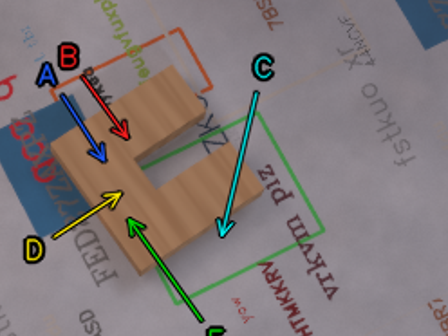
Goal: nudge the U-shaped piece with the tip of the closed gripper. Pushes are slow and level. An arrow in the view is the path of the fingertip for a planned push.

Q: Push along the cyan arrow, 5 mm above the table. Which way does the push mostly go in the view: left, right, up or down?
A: down

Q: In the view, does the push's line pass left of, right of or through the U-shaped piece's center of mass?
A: Right of it

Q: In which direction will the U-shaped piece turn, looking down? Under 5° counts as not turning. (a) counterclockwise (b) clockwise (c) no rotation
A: b
